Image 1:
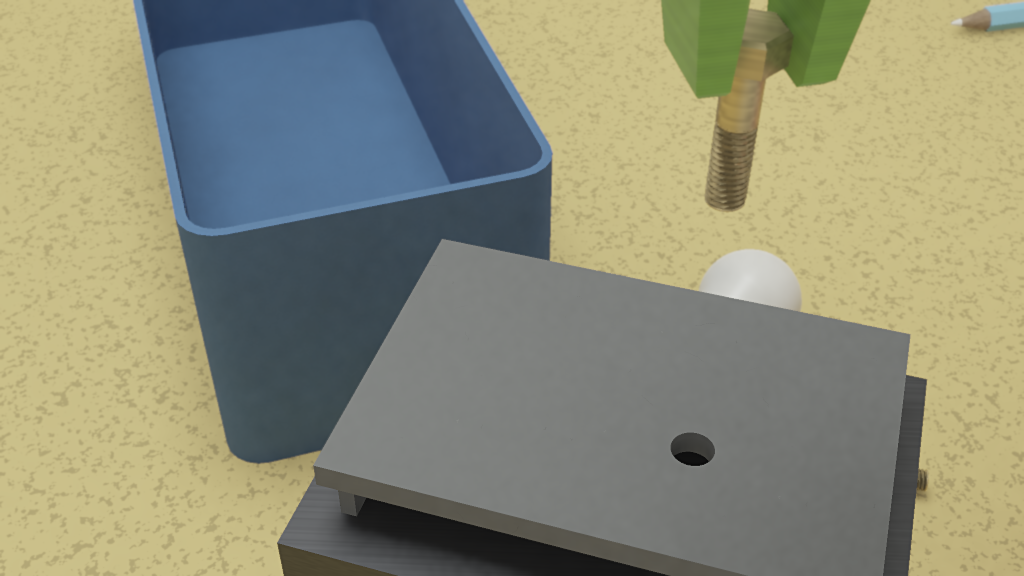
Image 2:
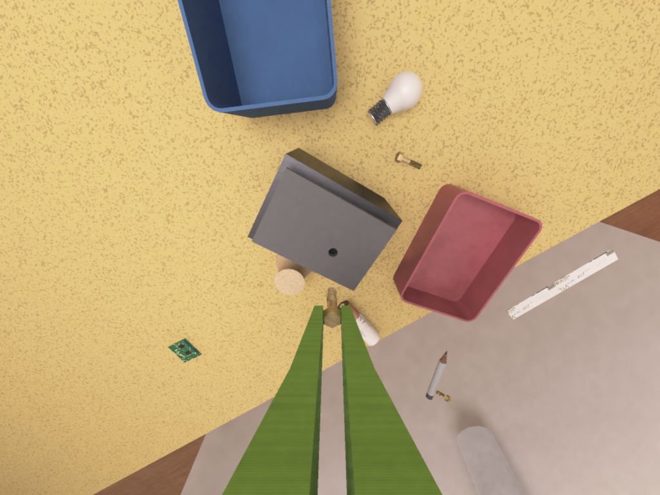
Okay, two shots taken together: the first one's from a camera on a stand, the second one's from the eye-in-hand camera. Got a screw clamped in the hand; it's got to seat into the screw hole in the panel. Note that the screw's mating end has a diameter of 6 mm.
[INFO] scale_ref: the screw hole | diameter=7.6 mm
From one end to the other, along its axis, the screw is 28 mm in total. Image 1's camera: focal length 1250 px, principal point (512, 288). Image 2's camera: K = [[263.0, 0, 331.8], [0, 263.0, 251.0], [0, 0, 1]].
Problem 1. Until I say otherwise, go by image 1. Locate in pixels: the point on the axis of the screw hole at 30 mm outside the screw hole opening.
(710, 319)
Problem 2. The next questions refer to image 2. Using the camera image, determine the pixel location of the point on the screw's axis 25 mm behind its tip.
(332, 317)
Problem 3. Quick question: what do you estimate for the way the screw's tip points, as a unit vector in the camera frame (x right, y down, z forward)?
[-0.01, -0.41, 0.91]
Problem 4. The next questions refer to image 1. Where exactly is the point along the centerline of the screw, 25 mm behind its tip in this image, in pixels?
(748, 44)
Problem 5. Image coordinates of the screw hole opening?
(692, 449)
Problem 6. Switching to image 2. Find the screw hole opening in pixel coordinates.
(333, 252)
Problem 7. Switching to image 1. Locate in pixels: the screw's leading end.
(724, 200)
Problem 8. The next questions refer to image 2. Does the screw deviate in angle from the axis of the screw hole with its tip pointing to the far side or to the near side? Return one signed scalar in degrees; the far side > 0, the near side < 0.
0
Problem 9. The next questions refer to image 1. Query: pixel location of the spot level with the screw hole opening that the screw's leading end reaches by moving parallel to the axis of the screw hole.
(689, 454)
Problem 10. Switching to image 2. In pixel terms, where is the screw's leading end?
(331, 290)
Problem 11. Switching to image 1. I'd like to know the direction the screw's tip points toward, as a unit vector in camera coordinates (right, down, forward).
[-0.01, 0.75, 0.66]
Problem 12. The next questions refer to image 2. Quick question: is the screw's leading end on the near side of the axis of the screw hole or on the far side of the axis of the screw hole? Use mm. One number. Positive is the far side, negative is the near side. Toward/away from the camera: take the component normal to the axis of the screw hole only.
1.0
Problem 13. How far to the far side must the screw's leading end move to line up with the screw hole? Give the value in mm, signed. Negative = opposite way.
-1.0
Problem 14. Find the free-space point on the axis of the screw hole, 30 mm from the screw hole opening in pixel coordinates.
(333, 270)
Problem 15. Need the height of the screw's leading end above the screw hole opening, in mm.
53.9 mm
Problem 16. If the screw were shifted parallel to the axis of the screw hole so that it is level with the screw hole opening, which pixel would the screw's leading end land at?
(331, 253)
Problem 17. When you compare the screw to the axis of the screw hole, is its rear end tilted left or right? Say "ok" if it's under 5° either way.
ok
